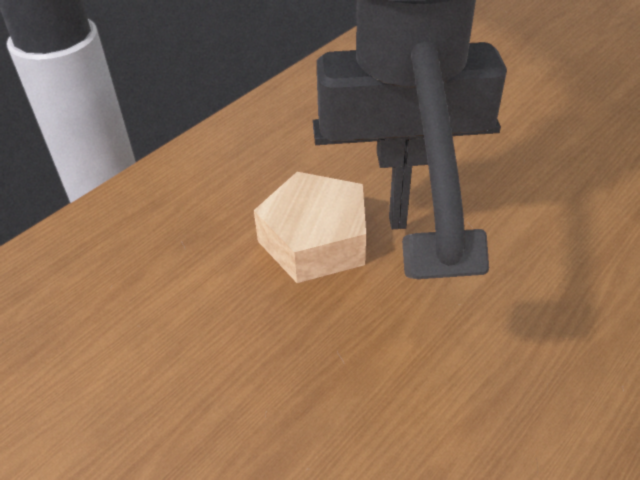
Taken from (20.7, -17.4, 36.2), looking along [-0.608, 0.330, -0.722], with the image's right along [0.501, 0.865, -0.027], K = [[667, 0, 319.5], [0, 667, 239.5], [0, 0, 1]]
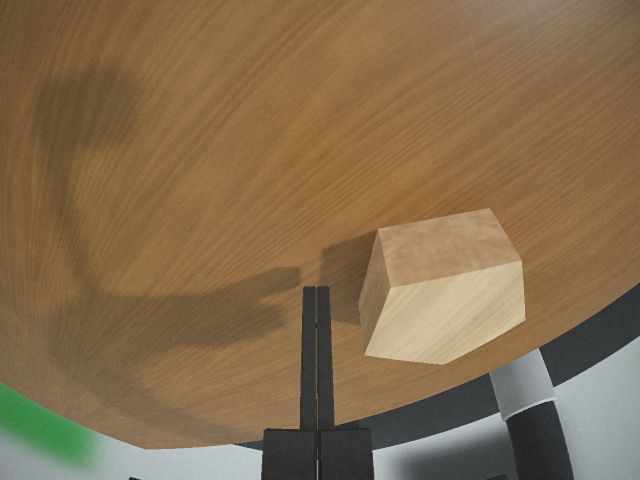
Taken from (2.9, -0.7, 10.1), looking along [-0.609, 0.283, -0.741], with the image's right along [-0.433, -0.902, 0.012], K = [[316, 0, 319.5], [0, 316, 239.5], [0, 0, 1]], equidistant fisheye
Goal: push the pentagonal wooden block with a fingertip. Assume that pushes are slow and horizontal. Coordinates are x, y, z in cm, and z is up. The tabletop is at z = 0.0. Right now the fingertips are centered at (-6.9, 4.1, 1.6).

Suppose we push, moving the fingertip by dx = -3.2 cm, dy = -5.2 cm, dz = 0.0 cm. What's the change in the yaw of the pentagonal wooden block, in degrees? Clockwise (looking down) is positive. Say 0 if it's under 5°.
0

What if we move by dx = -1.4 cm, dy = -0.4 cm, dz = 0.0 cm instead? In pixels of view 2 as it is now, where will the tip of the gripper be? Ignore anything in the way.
(338, 307)

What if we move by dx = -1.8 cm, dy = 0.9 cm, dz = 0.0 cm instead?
(315, 319)

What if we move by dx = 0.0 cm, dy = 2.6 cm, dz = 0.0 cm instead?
(265, 309)

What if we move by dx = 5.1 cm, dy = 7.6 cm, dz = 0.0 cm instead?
(120, 271)

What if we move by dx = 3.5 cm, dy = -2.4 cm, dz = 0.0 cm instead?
(335, 216)

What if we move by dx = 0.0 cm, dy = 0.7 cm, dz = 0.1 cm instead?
(302, 300)

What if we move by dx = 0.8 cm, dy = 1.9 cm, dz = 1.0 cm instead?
(267, 314)
